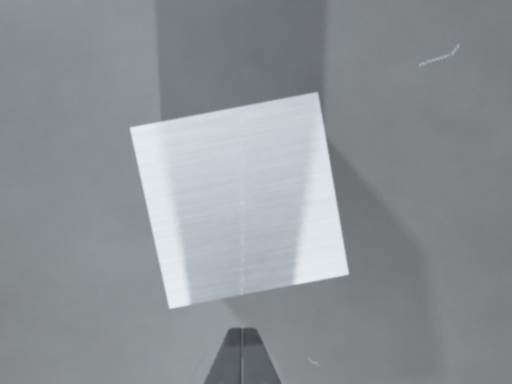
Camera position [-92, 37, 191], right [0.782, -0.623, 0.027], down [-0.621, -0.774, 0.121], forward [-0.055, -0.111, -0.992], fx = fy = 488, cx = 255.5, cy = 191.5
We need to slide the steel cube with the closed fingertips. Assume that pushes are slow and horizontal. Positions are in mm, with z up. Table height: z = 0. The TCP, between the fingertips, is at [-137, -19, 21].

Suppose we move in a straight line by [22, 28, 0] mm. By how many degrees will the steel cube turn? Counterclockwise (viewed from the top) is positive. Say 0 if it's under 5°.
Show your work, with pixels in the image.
The push goes from [242, 332] to [242, 236].
In the image, it goes mostly up.
The center of mass is at [242, 191].
The push's line passes through the center of mass.
Pushing up, through the center of mass, slides it with almost no turn.
Answer: 0
